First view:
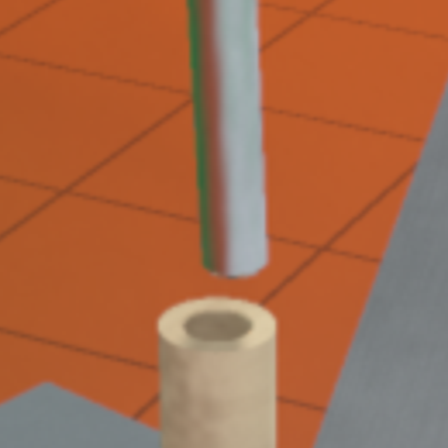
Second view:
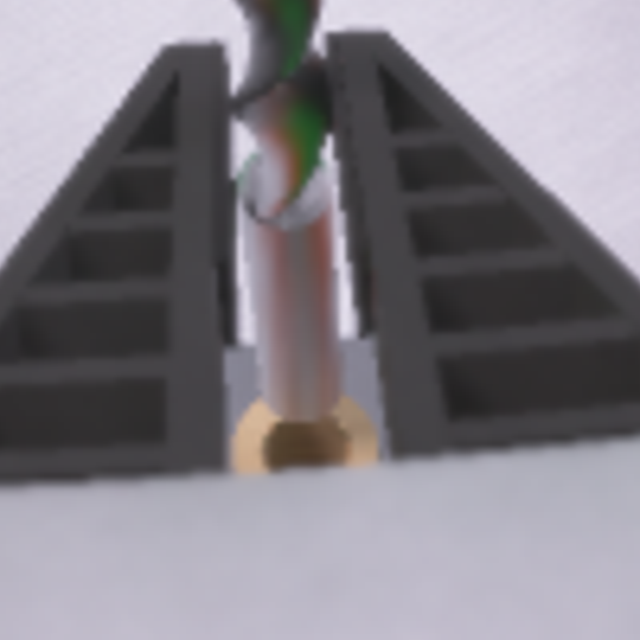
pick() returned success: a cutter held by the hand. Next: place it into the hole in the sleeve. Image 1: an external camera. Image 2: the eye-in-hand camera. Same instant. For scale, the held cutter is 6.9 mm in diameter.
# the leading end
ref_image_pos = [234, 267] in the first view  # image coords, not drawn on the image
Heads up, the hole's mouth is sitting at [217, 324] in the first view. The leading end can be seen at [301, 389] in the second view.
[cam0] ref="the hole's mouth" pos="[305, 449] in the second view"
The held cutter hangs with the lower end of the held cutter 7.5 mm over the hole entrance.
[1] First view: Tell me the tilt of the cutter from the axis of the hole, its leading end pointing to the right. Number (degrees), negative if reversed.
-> +2

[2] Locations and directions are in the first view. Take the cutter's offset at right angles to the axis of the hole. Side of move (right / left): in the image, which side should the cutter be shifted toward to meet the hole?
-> Left

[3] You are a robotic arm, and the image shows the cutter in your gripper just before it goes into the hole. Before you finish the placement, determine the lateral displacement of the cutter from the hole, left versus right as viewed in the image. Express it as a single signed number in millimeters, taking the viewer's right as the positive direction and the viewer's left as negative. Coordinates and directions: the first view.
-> +1.9 mm

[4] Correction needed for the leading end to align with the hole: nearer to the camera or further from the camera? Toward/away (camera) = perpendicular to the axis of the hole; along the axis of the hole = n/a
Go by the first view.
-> further

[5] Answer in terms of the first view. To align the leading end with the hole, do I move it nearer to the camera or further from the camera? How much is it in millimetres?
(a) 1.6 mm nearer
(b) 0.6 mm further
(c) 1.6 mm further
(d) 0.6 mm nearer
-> c
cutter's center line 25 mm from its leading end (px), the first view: [223, 35]
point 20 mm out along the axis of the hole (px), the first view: [216, 149]
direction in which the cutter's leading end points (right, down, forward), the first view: [0.02, 0.84, 0.54]
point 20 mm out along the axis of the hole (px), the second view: [296, 353]
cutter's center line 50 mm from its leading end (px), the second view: [279, 115]
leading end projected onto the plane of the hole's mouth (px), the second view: [305, 423]
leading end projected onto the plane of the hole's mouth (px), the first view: [234, 331]
